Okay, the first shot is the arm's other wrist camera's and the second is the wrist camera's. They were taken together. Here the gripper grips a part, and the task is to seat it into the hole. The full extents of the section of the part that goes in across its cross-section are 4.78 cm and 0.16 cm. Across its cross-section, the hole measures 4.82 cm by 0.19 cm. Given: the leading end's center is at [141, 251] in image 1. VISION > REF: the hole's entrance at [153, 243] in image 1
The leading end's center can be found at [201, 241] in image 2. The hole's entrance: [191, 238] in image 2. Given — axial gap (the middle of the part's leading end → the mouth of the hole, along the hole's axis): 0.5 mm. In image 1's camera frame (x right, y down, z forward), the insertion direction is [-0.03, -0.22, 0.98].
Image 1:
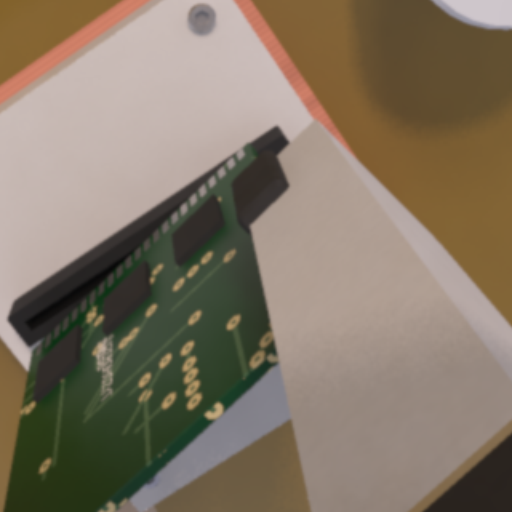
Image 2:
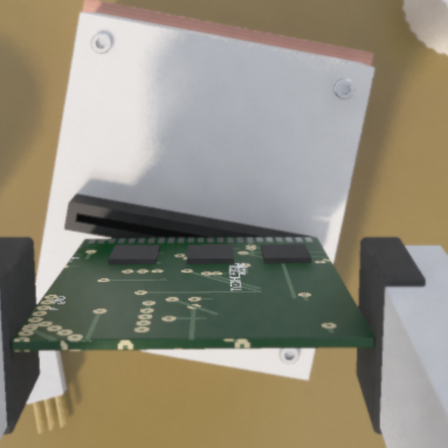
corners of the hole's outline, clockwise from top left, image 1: [25, 321], [278, 153], [285, 163], [32, 330]
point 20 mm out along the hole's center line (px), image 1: [152, 292]
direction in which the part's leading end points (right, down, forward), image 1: [-0.07, -0.27, 0.96]
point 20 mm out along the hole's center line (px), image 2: [186, 271]
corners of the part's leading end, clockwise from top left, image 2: [87, 238], [314, 236], [314, 244], [87, 246]
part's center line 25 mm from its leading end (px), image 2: [198, 276]
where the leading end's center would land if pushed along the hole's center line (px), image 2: [201, 240]
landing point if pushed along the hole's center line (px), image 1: [141, 250]
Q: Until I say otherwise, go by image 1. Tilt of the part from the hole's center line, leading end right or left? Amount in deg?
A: 2 degrees left
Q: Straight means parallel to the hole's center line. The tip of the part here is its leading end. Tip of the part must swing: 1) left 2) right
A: 2
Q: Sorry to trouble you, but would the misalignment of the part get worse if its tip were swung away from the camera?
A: No
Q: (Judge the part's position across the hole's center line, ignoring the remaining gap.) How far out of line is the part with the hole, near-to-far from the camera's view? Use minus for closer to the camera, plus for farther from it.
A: +1.2 mm
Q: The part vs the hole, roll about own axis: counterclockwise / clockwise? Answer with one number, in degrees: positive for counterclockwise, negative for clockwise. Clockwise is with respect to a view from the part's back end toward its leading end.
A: 11
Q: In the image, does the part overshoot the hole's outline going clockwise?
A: No.
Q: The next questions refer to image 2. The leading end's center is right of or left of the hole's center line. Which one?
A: right
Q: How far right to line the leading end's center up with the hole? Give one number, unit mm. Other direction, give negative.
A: -2.2
